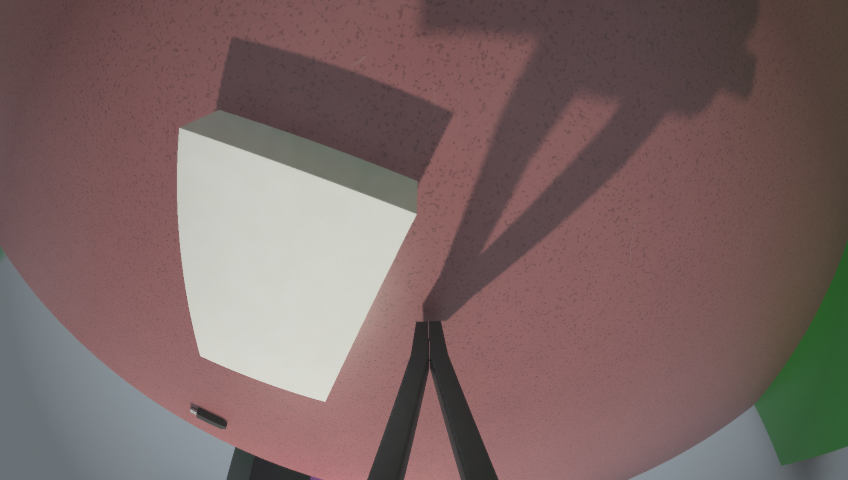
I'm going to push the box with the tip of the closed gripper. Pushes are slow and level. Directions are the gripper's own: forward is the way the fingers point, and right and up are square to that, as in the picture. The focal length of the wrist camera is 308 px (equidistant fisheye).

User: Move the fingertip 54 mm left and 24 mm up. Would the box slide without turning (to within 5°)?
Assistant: Yes.

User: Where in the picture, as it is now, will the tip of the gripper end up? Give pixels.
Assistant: (300, 292)

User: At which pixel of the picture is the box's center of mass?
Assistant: (272, 293)
